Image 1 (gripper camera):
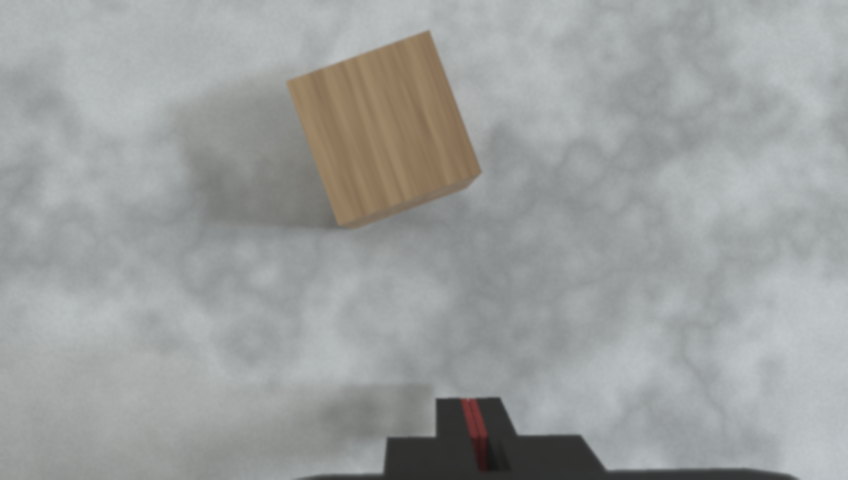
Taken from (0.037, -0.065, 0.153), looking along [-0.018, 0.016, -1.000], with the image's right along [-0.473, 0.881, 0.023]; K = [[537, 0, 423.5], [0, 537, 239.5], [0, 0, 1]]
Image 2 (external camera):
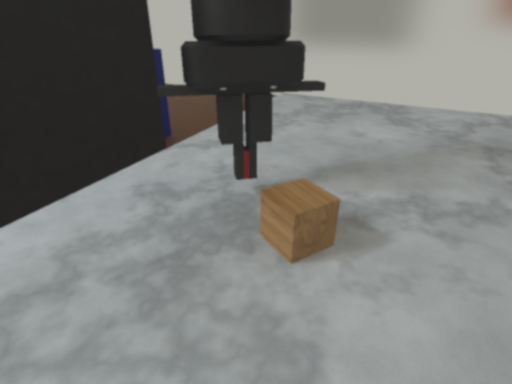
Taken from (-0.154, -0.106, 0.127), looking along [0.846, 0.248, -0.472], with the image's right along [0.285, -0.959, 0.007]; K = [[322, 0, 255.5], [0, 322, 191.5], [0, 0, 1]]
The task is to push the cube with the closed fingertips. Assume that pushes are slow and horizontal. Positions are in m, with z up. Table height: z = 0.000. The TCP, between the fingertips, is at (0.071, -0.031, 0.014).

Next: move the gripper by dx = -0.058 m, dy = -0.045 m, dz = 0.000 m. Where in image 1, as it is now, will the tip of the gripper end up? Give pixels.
(419, 143)

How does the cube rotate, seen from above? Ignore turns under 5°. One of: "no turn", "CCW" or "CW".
CCW
